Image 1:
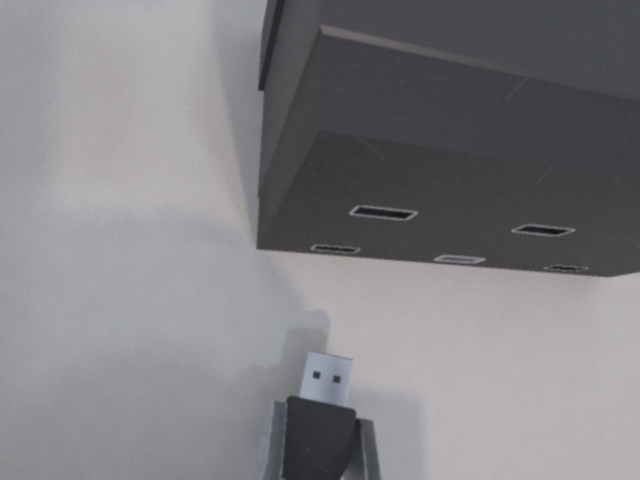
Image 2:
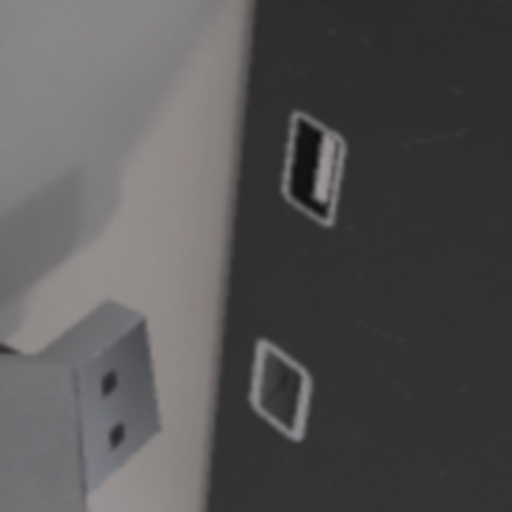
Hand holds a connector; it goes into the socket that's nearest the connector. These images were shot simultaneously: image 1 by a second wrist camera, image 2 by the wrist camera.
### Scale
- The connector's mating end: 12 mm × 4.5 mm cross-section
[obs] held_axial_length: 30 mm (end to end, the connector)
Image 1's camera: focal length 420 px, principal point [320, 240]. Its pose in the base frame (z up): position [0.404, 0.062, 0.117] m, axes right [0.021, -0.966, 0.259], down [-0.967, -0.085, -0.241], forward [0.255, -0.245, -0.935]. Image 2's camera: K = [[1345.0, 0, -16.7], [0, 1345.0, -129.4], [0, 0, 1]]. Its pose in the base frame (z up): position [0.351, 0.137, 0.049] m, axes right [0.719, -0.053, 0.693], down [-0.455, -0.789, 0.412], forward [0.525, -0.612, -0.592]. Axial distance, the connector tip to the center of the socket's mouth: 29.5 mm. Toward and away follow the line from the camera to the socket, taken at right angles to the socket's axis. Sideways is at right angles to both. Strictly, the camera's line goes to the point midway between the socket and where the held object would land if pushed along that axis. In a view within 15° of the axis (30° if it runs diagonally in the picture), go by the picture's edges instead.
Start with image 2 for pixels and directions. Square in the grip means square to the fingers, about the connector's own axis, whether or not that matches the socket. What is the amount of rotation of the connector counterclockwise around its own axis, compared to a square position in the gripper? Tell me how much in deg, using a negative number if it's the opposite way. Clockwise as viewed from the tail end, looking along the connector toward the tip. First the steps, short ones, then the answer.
Across its tip, its midline runs from [116, 353] to [155, 372]
Square in the fingers, that would run from [116, 348] to [155, 378]
So it's rolled about 15° counterclockwise
Answer: 15
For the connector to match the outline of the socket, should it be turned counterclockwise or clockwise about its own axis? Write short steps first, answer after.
Across its tip, its midline runs from [116, 353] to [155, 372]
Matched to the socket, that would run from [116, 347] to [155, 379]
So it's rolled about 19° counterclockwise
Answer: clockwise
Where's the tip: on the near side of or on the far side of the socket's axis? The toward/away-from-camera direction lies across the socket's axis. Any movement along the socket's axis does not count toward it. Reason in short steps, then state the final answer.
Image 2: tip at [135, 363], socket at [313, 169]
Image 1: tip at [331, 355], socket at [335, 248]
Let g be the gap along the axis, d the offset away from image 2's camera, and s the offset downward in image 2
s ≈ 1.3 mm
In image 2 it looks 23.0 mm out along the axis: 0.82 g + 0.57 d = 23.0
In image 1 it looks -0.8 mm across the axis (right is positive): 0.78 d + 0.63 s = -0.8
Solving: g = 29.5 mm, d = -2.1 mm
Answer: near side
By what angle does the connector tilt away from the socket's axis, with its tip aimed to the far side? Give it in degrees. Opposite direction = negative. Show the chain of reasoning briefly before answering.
If it were straight, the connector would be seen about 66° from end-on
It's seen about 56° from end-on
Its tail end leans 66 - 56 = 10° to the near side, so its tip points to the far side
Answer: 10
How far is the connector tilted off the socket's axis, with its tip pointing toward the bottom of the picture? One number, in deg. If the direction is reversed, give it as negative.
3
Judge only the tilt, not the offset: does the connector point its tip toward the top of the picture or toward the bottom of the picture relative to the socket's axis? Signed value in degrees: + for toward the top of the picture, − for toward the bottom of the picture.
-3
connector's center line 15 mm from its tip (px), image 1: [320, 415]
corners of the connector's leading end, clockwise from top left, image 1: [308, 349], [353, 359], [353, 360], [309, 351]
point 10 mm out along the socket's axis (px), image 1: [335, 283]
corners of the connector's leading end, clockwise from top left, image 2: [107, 296], [147, 313], [163, 430], [124, 410]
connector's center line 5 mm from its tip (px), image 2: [98, 394]
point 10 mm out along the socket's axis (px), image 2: [252, 228]
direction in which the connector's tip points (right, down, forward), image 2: [0.71, -0.30, 0.64]
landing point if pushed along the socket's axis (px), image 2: [331, 170]
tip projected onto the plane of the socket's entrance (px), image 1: [332, 246]
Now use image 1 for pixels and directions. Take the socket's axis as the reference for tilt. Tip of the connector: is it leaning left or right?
Right.
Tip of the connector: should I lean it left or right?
Left.
